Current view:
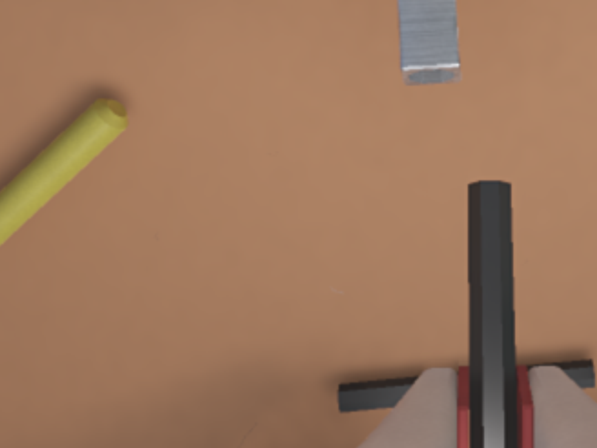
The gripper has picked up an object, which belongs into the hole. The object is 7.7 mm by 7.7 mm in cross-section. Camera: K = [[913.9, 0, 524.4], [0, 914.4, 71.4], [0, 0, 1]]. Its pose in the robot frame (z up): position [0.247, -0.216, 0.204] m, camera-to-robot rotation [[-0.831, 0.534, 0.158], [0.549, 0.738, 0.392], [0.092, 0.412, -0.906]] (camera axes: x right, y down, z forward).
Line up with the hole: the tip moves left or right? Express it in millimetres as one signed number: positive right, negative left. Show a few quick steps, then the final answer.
Tip at [489, 186], hole at [431, 76]
Gap along the axis ≈ 21.3 mm
Pushed straight in, it lands at [481, 71]
Its miss has a component of 49.8 px right
Scale that way ≈ 5.43 px/mm
Offset = 49.8 / 5.43 = 9.2 mm
So: -9.2
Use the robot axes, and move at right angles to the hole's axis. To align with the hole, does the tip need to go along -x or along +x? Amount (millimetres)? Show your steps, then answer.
Move right ≈ -9.2 mm, along [-0.85, 0.53, 0.00]
Move to the far side ≈ 1.2 mm, along [0.35, 0.56, -0.75]
x: -9.2 × -0.85 + 1.2 × 0.35 = 8.2 mm
So: +x, 8.2 mm
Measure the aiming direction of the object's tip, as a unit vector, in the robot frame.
[-0.40, -0.54, -0.74]
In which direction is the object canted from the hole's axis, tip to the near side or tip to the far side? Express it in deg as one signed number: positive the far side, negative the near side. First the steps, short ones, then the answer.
If it were straight, the object would be seen about 80° from end-on
It's seen about 74° from end-on
Its back end leans 80 - 74 = 6° to the near side, so its tip points to the far side
So: 6
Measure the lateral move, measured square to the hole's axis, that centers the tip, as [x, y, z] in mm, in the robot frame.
[8.2, -4.2, -0.8]
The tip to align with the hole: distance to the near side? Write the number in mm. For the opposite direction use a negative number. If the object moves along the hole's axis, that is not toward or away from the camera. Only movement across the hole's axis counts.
-1.2
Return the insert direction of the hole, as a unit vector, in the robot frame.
[-0.39, -0.63, -0.66]
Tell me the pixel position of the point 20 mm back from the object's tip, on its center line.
[491, 300]
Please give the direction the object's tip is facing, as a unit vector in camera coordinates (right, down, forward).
[-0.03, -0.92, 0.39]
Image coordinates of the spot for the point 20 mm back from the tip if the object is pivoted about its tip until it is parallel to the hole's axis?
[497, 301]
